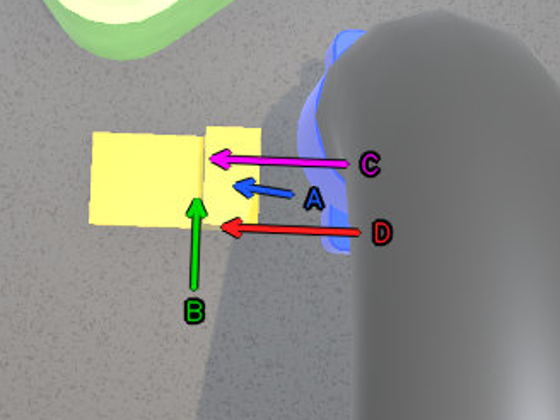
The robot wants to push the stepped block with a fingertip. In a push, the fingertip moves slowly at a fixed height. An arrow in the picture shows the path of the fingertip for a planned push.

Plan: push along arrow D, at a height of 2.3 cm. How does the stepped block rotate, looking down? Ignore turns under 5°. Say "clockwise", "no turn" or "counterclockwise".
clockwise

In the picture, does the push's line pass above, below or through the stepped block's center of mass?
Below it

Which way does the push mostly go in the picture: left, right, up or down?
left

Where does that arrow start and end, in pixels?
From [357, 232] to [225, 227]
